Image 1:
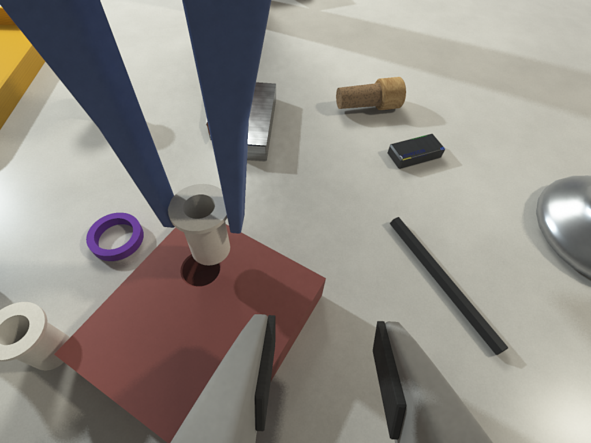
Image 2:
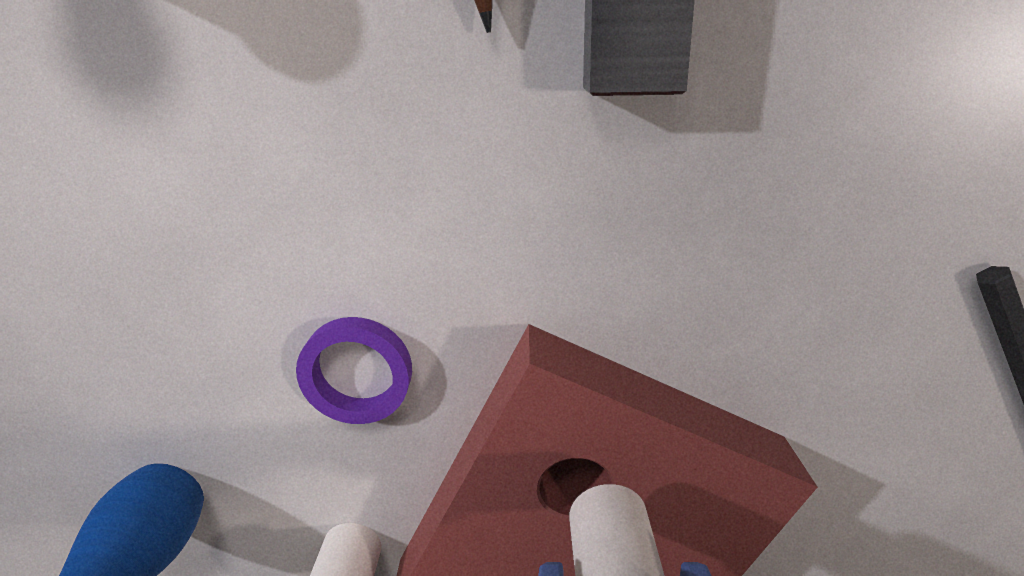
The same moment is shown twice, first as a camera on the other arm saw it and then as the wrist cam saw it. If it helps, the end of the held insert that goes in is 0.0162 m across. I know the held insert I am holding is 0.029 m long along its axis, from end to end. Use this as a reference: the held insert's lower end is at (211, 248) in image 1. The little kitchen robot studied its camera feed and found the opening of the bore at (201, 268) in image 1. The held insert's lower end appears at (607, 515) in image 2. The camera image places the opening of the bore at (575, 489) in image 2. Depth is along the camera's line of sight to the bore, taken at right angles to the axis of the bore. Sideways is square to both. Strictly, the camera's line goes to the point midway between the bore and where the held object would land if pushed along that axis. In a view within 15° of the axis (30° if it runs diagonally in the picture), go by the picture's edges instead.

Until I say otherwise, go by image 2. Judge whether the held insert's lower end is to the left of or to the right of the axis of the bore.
Right
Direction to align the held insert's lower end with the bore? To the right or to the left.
Left
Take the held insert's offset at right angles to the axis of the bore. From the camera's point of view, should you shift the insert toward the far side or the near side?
The far side
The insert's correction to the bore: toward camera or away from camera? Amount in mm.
Away from camera, 2.8 mm.
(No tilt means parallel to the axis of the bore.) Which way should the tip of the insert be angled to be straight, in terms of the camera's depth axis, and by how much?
Toward the camera, 2°
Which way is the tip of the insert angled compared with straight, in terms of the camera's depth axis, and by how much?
Away from the camera, 2°
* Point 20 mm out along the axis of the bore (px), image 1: (192, 245)
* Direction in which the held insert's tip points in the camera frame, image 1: [-0.04, 0.59, 0.81]
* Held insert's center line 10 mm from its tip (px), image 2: (614, 551)
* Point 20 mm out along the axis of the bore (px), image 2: (584, 558)
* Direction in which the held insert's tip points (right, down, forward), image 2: [0.00, -0.36, 0.93]
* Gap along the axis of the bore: 12.2 mm
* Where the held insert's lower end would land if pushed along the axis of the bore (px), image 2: (600, 476)
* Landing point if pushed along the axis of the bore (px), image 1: (215, 262)
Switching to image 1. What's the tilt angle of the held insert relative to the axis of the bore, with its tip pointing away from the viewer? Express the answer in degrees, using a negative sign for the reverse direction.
-1
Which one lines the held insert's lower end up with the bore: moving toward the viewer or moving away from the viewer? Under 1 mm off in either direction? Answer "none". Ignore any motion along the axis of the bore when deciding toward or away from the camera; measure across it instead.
none
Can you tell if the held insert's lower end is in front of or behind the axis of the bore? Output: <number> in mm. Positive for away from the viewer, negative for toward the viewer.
0.6
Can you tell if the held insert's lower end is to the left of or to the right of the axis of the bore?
Right
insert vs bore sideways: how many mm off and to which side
6.7 mm, right
